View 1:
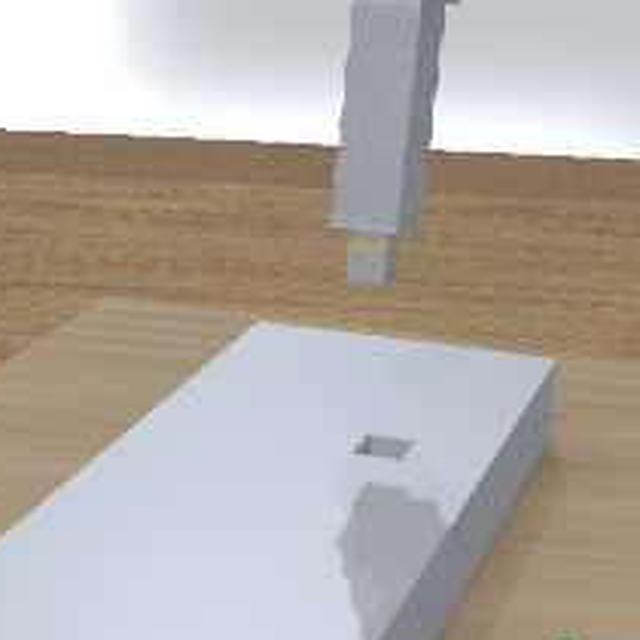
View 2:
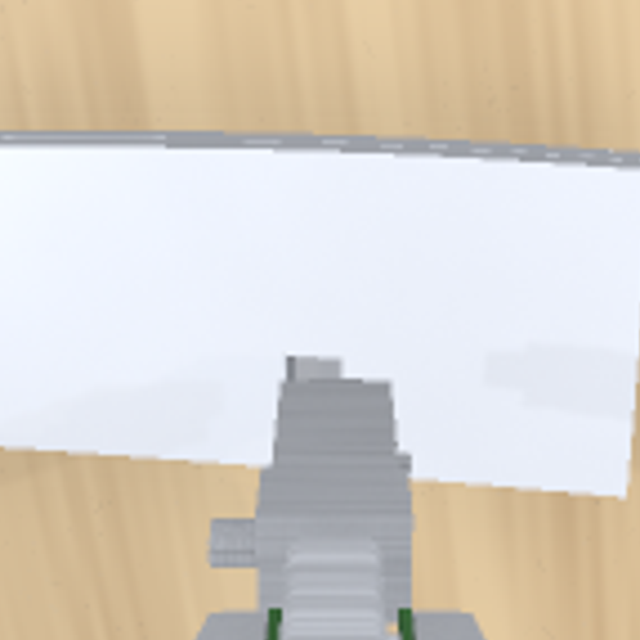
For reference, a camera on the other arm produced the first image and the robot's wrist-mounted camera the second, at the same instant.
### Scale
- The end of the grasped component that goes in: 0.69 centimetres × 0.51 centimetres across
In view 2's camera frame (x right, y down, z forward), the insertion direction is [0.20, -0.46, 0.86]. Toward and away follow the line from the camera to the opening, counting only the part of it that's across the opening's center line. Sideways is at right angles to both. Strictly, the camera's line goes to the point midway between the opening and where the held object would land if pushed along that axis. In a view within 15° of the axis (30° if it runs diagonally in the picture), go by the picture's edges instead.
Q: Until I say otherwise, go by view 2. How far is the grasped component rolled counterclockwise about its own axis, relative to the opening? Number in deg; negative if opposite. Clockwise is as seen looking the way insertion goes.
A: 0
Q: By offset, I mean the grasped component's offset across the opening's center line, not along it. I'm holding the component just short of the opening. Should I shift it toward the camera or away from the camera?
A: I should shift it away from the camera.
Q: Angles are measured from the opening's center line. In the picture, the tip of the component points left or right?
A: left
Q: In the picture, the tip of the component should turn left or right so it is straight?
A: right
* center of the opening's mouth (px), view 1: (384, 445)
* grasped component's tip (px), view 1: (370, 281)
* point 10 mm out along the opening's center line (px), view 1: (389, 372)
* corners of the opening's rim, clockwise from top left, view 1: (370, 432), (414, 438), (399, 458), (354, 452)
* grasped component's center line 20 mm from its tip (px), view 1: (387, 123)
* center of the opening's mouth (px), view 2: (312, 378)
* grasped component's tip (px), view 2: (335, 396)
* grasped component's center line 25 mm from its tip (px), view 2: (335, 476)
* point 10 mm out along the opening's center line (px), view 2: (296, 403)
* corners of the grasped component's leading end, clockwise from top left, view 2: (308, 378), (362, 378), (362, 415), (308, 415)
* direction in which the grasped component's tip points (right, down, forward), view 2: [0.00, -0.47, 0.88]
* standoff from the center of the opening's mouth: 19.4 mm
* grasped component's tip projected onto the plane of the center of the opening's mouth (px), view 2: (363, 348)
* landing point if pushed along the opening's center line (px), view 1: (363, 422)
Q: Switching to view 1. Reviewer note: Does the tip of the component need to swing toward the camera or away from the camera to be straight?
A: The tip needs to swing 11° away from the camera.
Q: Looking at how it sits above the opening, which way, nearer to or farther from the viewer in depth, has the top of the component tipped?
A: Away from the viewer
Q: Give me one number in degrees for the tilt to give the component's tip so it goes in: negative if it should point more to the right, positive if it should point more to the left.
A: -3°
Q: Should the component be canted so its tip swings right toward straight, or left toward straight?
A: Right
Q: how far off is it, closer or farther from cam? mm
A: farther, 8.4 mm
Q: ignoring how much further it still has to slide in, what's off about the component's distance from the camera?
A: it's too far
